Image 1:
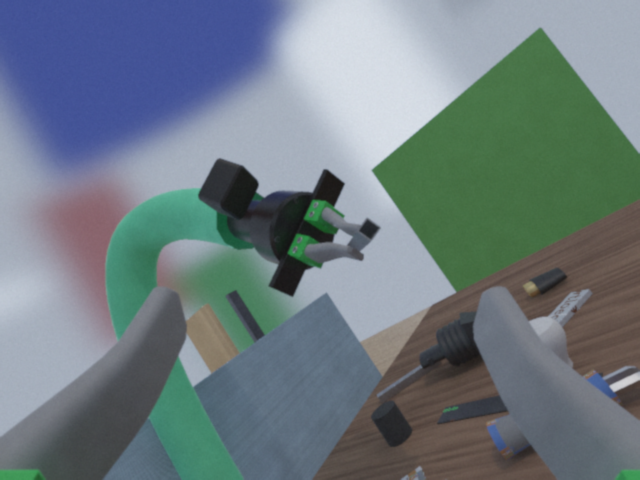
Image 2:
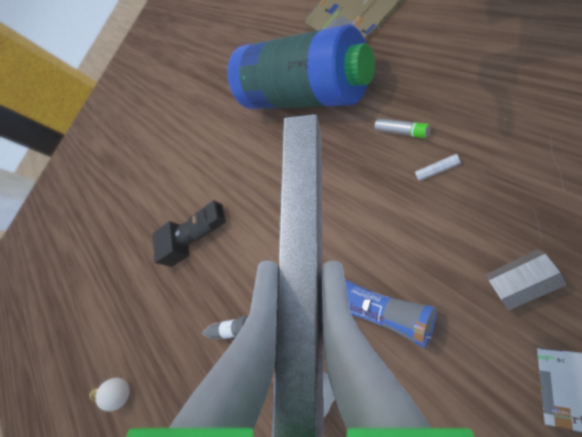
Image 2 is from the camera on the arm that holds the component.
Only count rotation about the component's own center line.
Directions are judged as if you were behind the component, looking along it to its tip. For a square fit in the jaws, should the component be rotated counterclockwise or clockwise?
clockwise
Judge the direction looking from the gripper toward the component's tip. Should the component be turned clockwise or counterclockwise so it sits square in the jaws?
clockwise
